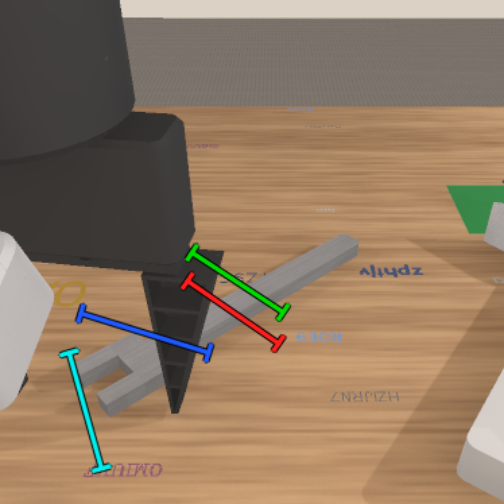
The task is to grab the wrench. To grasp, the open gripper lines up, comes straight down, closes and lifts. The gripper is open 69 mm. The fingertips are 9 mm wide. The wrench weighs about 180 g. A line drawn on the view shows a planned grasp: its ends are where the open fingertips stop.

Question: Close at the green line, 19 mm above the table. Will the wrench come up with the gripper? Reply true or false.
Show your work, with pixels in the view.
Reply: Open fingertips: (192, 252) and (283, 312)
Way in: clear.
Between the pads: nothing. They close 10 mm short of it.
Answer: false
